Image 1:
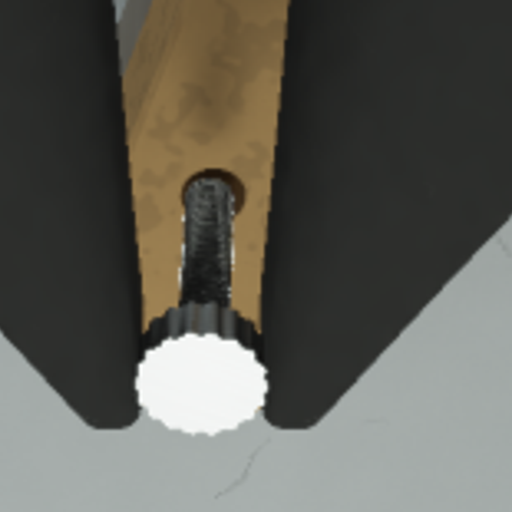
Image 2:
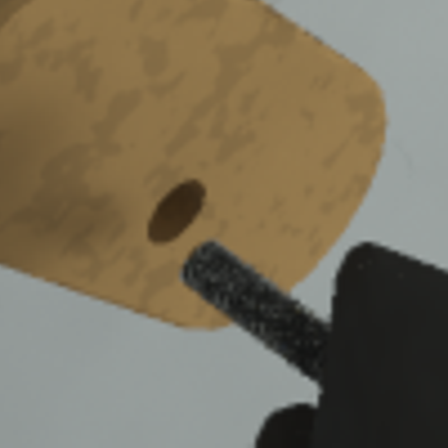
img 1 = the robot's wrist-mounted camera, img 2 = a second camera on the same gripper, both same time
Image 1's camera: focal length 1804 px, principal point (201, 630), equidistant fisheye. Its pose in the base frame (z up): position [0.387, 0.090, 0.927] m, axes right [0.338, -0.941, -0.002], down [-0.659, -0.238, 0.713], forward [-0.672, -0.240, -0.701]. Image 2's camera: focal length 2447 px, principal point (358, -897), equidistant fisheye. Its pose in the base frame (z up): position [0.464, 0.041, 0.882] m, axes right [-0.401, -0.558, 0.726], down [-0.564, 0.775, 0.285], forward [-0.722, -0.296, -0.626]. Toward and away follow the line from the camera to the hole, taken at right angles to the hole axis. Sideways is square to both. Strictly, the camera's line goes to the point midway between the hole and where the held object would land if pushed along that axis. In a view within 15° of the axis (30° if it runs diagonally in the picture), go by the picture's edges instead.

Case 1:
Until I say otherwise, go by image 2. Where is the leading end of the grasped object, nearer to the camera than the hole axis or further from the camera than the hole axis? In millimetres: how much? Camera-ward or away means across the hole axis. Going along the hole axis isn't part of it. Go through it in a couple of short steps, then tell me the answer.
Image 2: tip at (198, 260), hole at (176, 212)
Image 1: tip at (209, 196), hole at (213, 196)
Let g be the gap along the axis, d the offset away from image 2's camera, and s the offset downward in image 2
s ≈ 1.8 mm
In image 2 it looks 3.2 mm out along the axis: 0.87 g + 0.49 d = 3.2
In image 1 it looks -0.3 mm across the axis (right is positive): -0.47 d - 0.88 s = -0.3
Solving: g = 5.2 mm, d = -2.7 mm
Answer: 2.7 mm nearer
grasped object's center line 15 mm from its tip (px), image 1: (204, 311)
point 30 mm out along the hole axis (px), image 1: (215, 416)
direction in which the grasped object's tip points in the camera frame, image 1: [0.03, -0.75, 0.66]
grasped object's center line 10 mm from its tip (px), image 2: (307, 342)
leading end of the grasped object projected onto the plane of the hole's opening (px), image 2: (146, 220)
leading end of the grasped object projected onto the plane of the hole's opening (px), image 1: (209, 164)
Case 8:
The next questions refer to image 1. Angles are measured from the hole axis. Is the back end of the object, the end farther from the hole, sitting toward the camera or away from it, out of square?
Away from it
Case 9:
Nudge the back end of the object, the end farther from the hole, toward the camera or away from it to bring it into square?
Toward the camera
